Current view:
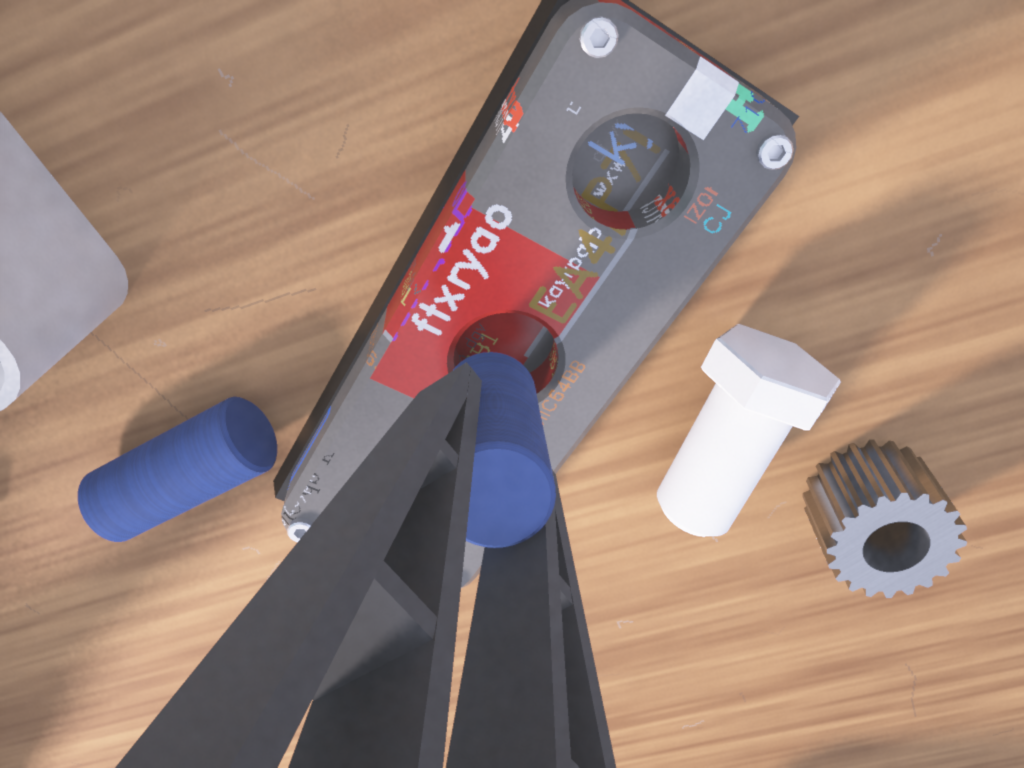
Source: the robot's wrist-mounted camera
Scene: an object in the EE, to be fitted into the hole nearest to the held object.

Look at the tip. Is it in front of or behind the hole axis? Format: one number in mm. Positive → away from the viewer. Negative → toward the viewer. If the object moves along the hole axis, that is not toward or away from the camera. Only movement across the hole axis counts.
+5.6
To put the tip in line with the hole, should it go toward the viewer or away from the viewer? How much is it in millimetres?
5.6 mm toward
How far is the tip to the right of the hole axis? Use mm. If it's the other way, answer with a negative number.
-3.5
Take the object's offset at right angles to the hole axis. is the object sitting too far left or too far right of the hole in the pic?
too far left
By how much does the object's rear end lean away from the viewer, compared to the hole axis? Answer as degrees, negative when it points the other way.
-12
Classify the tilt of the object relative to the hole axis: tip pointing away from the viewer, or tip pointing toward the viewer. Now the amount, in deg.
12° away
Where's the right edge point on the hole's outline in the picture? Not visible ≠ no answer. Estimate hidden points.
[559, 359]
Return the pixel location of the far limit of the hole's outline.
[508, 406]
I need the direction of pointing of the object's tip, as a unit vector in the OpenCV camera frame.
[-0.05, -0.35, 0.94]
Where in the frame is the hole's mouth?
[506, 362]
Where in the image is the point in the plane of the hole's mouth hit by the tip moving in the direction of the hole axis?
[489, 389]
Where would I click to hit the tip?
[489, 394]
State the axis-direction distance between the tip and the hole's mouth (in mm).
1.7
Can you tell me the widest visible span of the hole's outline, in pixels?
106
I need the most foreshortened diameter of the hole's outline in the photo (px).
90
